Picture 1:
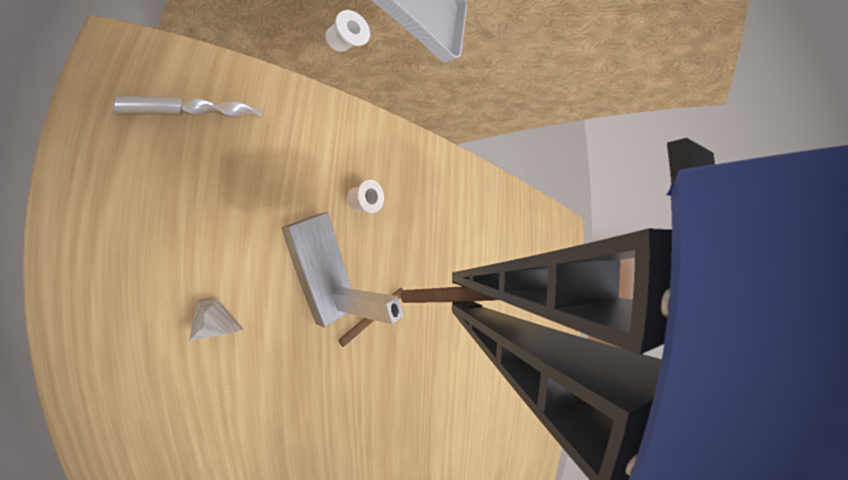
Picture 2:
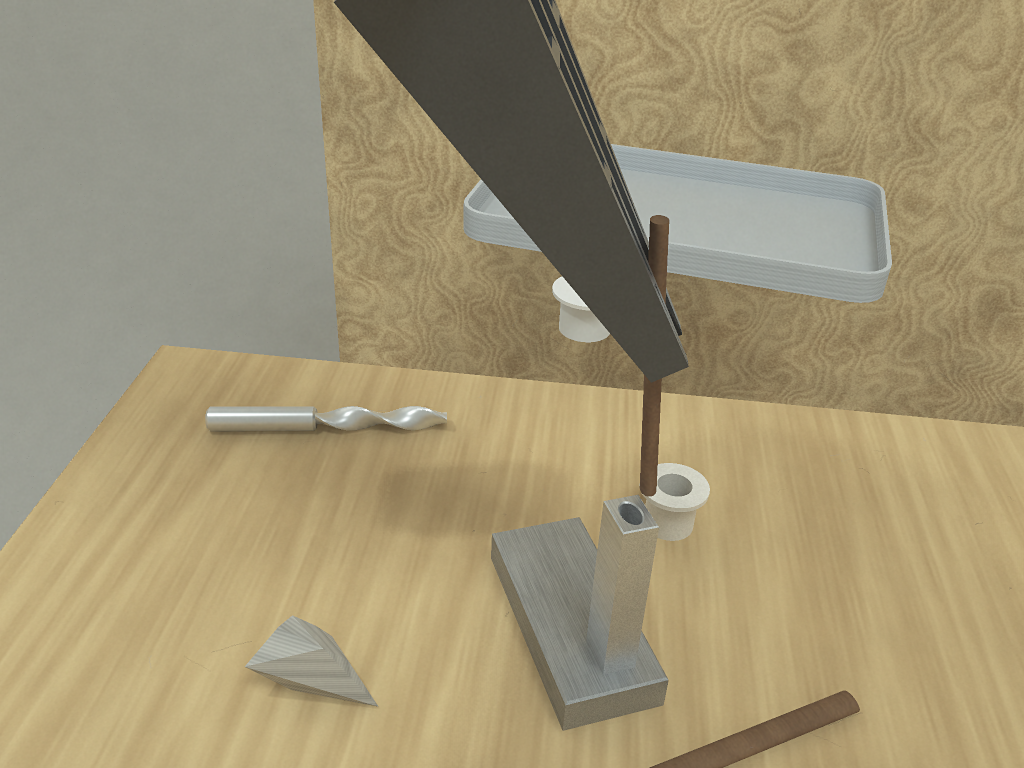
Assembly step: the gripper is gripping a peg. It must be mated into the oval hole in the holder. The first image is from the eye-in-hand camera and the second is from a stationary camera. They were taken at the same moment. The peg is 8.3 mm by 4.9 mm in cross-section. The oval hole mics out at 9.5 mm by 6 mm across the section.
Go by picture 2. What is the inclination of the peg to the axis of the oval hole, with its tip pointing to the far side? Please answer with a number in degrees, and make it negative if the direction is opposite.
-7

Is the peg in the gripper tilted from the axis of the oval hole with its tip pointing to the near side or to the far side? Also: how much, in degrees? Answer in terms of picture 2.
near side, 7°

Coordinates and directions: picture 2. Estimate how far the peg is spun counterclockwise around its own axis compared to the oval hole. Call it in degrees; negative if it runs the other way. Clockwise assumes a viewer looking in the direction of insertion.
-20

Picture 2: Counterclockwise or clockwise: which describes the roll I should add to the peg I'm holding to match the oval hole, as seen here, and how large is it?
Counterclockwise, 20°.

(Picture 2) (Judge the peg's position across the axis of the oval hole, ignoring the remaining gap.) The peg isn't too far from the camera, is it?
Yes, it is.

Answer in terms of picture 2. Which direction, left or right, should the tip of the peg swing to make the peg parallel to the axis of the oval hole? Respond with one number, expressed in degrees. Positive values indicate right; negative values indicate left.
-5

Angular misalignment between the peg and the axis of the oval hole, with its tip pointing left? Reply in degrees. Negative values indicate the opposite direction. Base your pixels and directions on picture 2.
-5
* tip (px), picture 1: (403, 296)
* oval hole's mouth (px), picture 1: (395, 310)
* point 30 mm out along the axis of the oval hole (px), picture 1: (432, 317)
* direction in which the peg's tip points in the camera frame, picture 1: [-0.70, 0.15, 0.70]
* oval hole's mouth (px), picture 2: (631, 512)
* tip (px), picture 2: (648, 488)
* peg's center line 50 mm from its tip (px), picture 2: (654, 332)
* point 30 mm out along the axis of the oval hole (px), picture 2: (643, 429)
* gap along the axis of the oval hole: 2 mm
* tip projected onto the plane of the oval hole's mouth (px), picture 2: (647, 494)
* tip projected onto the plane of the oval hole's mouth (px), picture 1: (400, 296)
